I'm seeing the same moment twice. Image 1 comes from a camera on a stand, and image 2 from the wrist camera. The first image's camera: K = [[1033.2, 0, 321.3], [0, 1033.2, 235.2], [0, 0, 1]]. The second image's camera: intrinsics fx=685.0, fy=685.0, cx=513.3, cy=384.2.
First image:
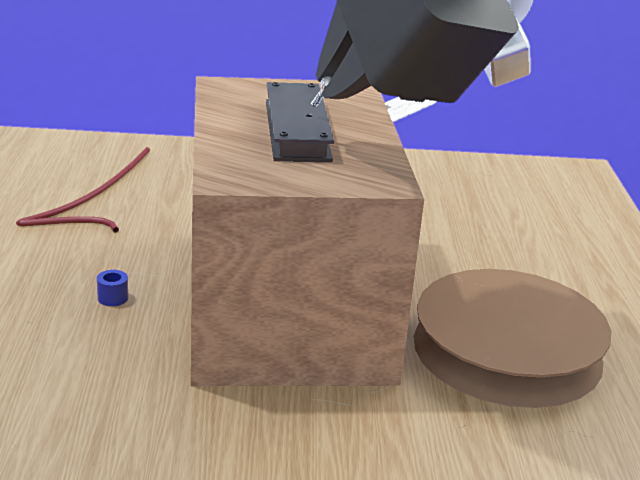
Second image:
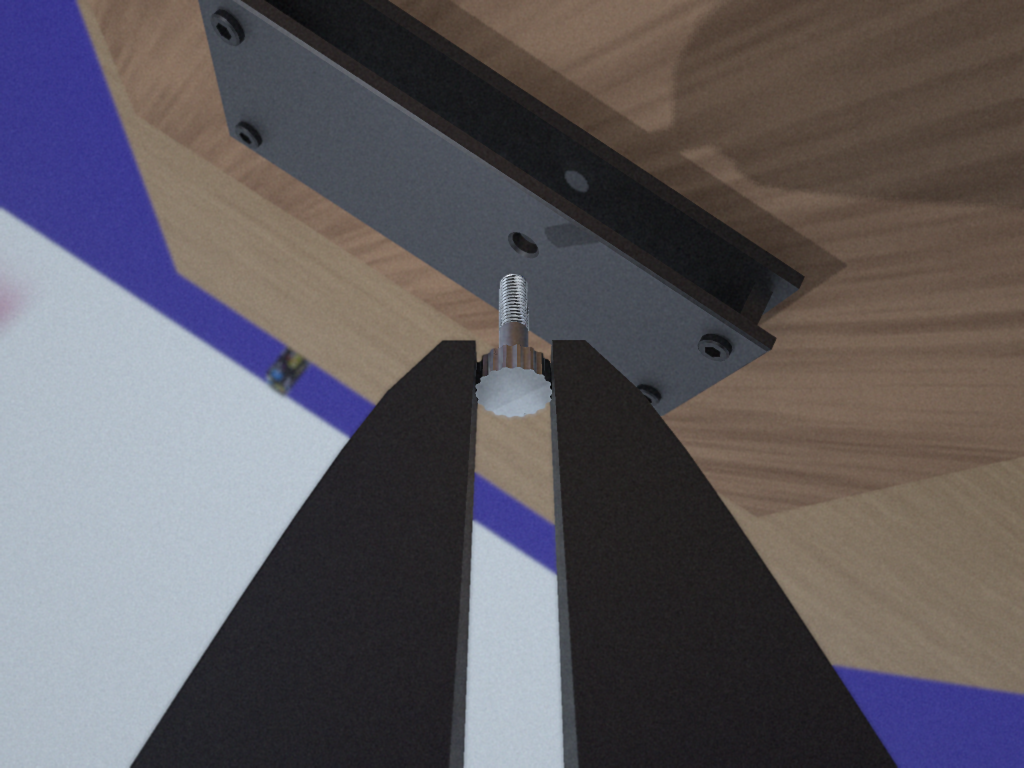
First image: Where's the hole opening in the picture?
(309, 115)
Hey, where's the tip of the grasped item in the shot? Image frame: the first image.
(314, 104)
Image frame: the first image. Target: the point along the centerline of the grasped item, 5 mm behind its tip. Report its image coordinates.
(318, 99)
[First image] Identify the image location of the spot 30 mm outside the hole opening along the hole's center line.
(312, 67)
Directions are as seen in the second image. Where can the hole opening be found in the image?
(523, 245)
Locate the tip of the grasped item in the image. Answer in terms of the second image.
(513, 283)
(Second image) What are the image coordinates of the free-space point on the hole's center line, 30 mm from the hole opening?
(412, 405)
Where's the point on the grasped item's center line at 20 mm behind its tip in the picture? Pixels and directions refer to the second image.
(513, 391)
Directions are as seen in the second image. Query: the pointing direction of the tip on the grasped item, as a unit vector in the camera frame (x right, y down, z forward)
[0.00, -0.76, 0.66]
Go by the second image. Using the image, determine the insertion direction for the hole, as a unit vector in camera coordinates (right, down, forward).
[0.49, -0.78, 0.38]
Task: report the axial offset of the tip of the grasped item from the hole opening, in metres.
0.0077 m
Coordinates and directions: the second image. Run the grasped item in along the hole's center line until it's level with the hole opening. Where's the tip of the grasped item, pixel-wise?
(539, 245)
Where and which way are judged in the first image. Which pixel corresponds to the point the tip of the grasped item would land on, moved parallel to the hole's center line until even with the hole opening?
(313, 116)
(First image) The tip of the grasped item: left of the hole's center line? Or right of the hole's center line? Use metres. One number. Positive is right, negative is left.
+0.0027
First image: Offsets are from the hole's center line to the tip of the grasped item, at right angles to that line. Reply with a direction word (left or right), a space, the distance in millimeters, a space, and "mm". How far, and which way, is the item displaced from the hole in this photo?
right 2.7 mm
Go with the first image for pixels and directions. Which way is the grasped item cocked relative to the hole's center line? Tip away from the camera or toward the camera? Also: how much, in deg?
Away, 22°
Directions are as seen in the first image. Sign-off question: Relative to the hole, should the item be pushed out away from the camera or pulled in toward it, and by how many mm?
Out away from the camera, 1.9 mm
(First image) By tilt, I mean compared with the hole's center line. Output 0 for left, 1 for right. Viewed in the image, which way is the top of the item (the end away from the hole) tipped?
1
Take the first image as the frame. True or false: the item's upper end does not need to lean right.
true
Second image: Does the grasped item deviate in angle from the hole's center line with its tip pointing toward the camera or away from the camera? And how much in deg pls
Away, 25°
